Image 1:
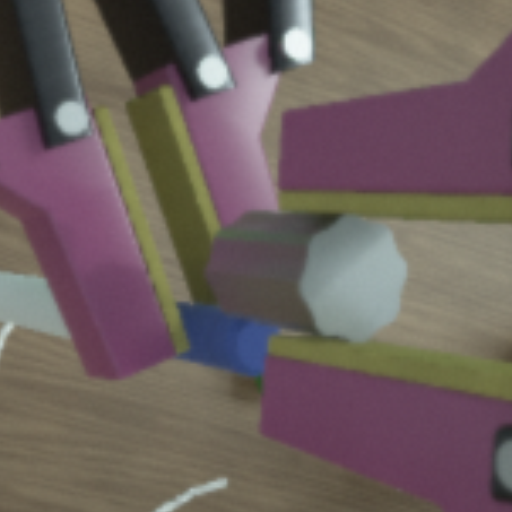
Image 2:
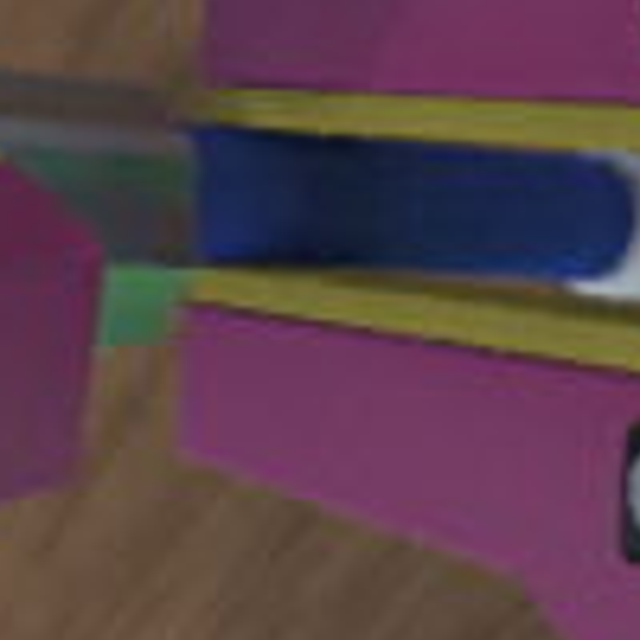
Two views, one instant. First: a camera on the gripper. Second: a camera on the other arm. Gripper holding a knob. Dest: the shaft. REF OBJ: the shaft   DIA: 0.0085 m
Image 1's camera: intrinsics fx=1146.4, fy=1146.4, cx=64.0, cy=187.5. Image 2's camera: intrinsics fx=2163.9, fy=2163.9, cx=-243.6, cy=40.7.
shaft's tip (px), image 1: [258, 344]
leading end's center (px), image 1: [253, 267]
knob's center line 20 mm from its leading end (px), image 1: [348, 278]
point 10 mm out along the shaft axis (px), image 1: [301, 352]
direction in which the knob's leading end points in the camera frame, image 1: [-0.39, 0.00, 0.92]
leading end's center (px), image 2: [123, 217]
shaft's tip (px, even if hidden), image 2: [47, 182]
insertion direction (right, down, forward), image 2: [0.89, 0.09, 0.46]
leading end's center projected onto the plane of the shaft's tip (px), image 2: [157, 219]
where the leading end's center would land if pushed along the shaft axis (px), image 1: [244, 266]
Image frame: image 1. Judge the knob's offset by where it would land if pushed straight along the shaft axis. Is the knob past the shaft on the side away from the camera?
No
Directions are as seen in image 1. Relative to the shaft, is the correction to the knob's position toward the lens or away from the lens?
Away from the lens
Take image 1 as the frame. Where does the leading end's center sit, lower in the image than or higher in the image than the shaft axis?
higher
